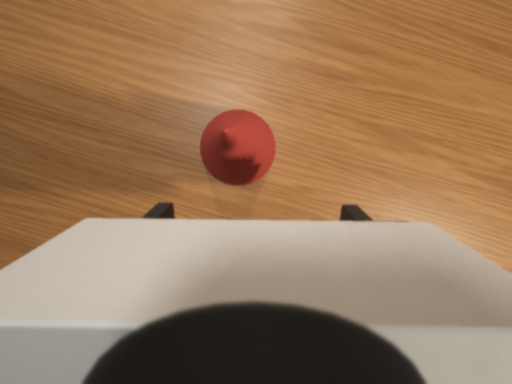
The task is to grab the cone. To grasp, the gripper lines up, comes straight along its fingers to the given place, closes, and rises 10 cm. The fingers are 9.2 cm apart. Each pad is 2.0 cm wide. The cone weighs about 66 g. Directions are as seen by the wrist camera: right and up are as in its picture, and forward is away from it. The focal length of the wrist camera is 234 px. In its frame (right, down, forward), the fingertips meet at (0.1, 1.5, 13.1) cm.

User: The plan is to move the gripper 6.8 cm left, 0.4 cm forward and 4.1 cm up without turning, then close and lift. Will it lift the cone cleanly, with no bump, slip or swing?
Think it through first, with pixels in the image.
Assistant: Open fingertips: (61, 147) and (219, 149)
Their height above the table: 5.7 cm
Way in: a finger hits the cone at (227, 133).
Answer: No

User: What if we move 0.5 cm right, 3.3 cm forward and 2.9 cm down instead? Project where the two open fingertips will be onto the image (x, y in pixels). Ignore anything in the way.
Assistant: (198, 254) and (329, 255)

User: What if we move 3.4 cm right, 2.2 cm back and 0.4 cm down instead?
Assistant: (231, 231) and (428, 234)

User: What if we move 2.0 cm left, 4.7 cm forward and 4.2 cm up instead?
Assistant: (171, 156) and (291, 157)
